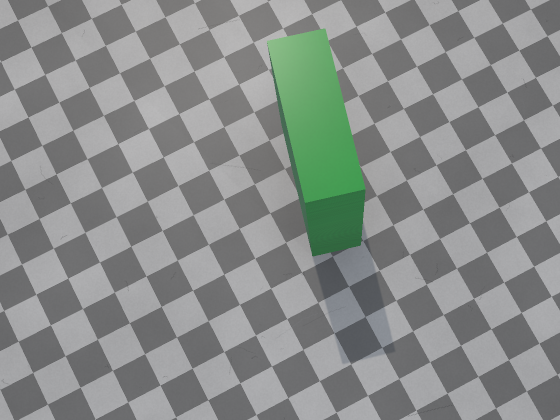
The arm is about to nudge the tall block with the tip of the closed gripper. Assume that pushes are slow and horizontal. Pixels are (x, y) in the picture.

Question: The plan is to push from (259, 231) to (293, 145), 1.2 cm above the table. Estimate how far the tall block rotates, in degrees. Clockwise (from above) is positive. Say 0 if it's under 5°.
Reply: 17
